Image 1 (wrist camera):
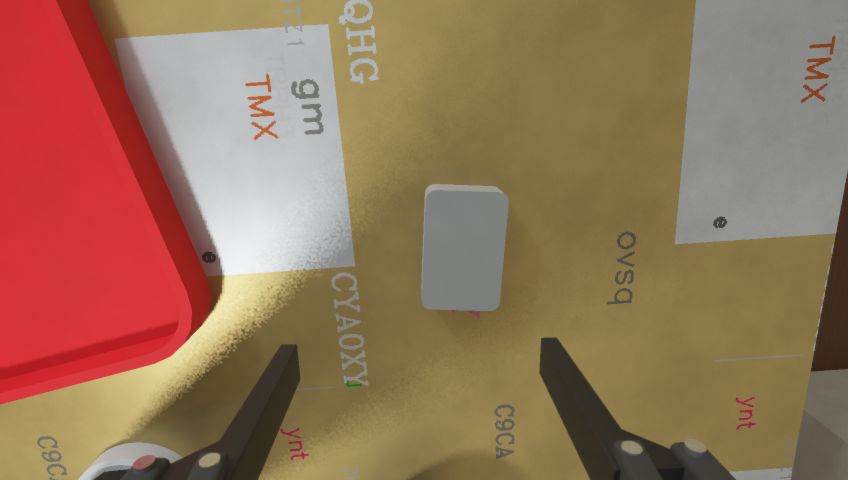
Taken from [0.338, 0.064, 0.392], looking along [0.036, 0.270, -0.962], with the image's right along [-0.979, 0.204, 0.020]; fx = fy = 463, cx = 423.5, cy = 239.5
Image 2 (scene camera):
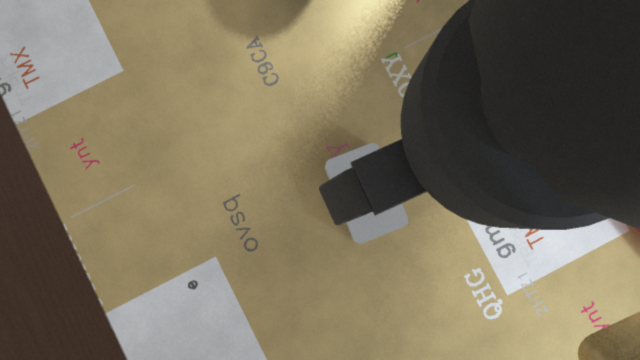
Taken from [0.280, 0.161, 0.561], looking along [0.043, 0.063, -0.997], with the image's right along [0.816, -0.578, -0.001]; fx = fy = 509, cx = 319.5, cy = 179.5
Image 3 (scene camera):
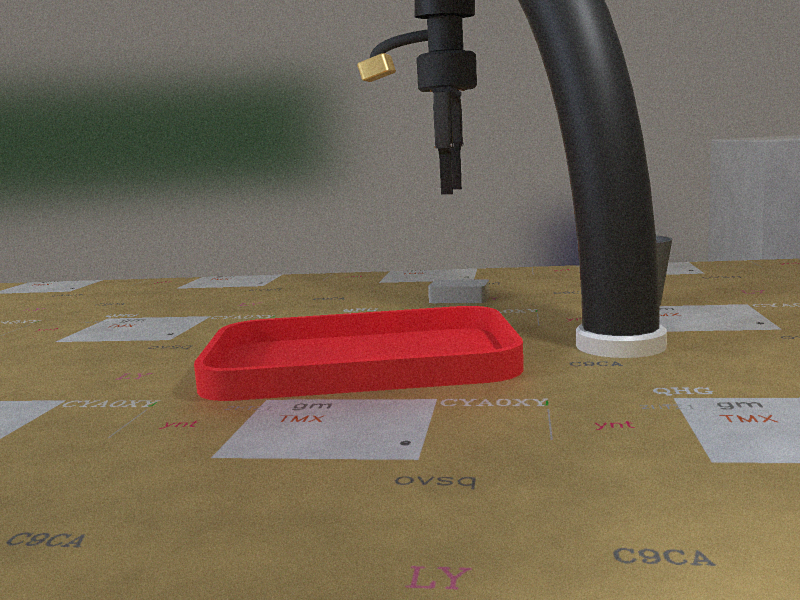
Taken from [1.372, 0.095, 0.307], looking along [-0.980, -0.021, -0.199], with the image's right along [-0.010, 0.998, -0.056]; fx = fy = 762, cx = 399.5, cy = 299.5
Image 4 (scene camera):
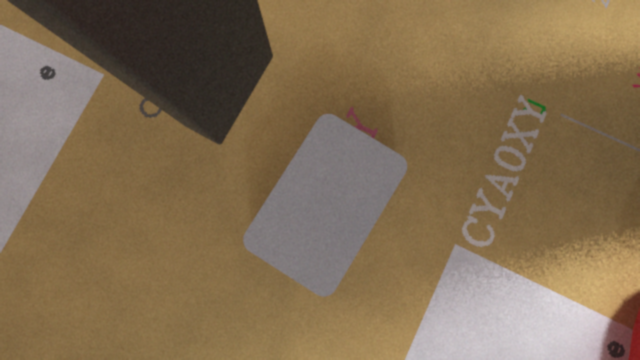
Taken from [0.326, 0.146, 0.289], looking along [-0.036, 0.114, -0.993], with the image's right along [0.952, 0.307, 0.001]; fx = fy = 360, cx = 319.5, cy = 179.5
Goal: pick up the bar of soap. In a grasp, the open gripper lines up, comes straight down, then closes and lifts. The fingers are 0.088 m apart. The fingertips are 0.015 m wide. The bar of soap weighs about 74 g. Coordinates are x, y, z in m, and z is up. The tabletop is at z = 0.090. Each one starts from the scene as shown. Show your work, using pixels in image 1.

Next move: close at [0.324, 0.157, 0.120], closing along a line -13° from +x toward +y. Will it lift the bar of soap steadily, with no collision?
Open fingertips: [397, 256] and [539, 257]
Their height above the table: 0.030 m
Way in: clear.
Between the pads: nothing. They close 0.007 m short of it.
Answer: No.

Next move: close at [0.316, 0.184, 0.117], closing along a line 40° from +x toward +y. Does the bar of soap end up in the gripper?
Open fingertips: [443, 340] and [533, 239]
Their height above the table: 0.027 m
Way in: clear.
Between the pads: nothing. They close 0.004 m short of it.
Answer: No.
